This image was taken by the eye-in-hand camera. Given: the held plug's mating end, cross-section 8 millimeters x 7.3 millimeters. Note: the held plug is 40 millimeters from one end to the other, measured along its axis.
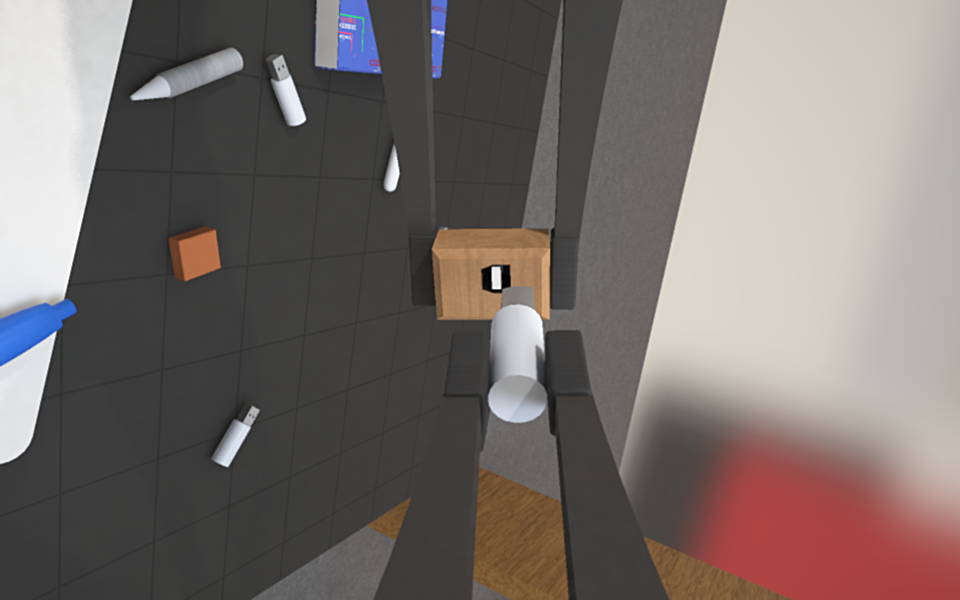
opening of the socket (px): [496, 279]
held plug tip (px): [516, 300]
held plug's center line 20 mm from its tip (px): [517, 344]
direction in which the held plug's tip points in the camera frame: [0.03, -0.49, 0.87]
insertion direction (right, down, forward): [0.06, -0.45, 0.89]
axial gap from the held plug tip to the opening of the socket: 1.33 cm
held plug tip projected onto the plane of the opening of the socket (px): [517, 277]
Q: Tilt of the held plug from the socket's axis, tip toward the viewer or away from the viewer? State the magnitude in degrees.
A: 2.5° toward
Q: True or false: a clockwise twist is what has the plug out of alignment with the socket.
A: True
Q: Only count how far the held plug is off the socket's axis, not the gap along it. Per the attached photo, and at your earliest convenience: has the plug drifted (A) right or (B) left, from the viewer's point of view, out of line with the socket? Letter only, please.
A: A
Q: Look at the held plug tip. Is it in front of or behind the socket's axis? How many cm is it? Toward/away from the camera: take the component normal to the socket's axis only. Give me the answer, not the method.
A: 0.10 cm in front
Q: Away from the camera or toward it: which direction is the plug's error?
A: Toward the camera.
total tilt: 3.1°
